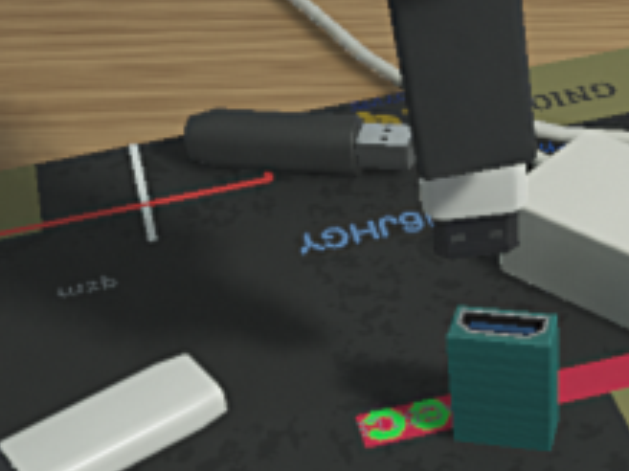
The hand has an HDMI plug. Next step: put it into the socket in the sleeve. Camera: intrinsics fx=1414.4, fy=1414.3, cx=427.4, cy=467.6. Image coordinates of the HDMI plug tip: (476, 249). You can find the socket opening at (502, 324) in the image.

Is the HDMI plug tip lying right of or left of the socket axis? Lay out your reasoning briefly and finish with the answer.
Leading end at (476, 249), socket at (502, 324)
Gap along the axis ≈ 15.2 mm
Pushed straight in, it lands at (480, 321)
Its miss has a component of 21.2 px left
Scale that way ≈ 5.81 px/mm
Offset = 21.2 / 5.81 = 3.6 mm
Final answer: left
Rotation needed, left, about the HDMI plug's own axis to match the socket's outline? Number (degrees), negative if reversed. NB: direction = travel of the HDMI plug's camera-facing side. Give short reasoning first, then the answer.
Across its leading end, its midline runs from (434, 254) to (518, 244)
Matched to the socket, that would run from (435, 246) to (518, 252)
So it's rolled about 18° right
Final answer: 18
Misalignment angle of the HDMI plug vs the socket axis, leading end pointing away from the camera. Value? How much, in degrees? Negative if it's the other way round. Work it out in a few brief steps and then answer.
Leading end at (476, 249)
10 mm back along its center line: (473, 198)
If it were straight, that would be at (474, 198)
The difference has a component of 0.4 px away from the camera
At about 3.59 px/mm, that's 0.4 / 3.59 = 0.1 mm
Its rear end leans asin(0.1 / 10) = 1° that way, so its leading end points towards the camera
Final answer: -1
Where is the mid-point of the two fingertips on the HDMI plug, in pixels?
(466, 110)
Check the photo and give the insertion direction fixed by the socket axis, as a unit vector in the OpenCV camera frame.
[0.07, 0.70, 0.71]
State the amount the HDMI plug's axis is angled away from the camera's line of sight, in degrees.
54°
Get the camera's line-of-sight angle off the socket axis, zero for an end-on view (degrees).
51°
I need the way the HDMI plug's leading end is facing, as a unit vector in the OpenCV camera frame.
[0.07, 0.71, 0.70]
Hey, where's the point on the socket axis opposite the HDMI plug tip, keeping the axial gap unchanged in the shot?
(499, 252)
